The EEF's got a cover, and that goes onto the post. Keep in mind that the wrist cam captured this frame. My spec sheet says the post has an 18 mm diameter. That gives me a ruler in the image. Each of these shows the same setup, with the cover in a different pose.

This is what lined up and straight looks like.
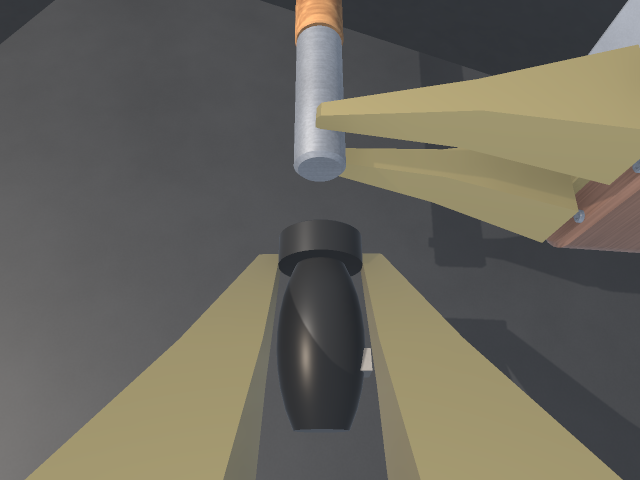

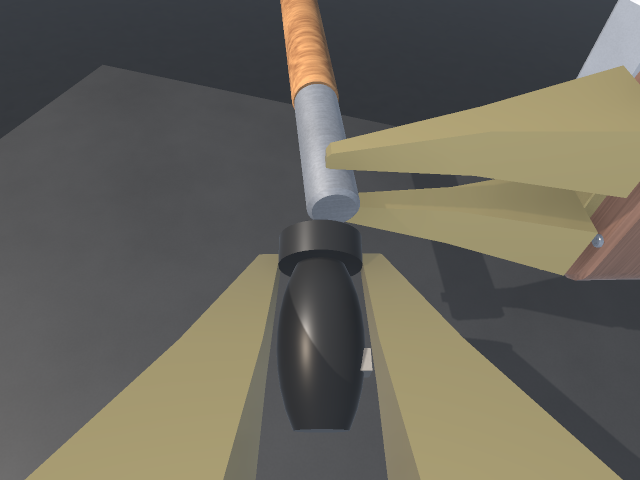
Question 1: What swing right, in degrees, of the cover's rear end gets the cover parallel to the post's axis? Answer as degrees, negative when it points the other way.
7

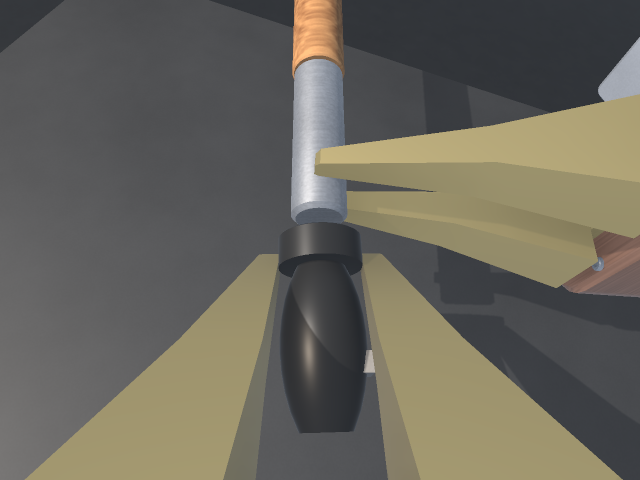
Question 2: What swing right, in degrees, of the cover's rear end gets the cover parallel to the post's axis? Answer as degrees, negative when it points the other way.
-2
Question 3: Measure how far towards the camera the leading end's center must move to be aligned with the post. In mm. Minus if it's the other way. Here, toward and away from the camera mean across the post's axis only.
3.0

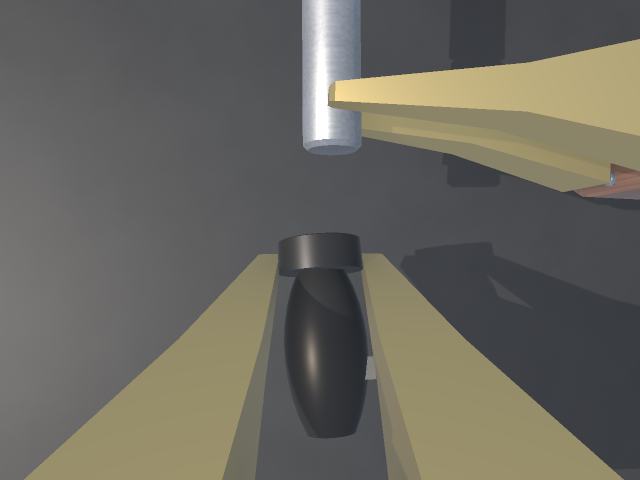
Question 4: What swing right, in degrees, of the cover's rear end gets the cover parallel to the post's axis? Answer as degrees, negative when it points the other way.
-3
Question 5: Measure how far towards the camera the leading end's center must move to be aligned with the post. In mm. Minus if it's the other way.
4.6
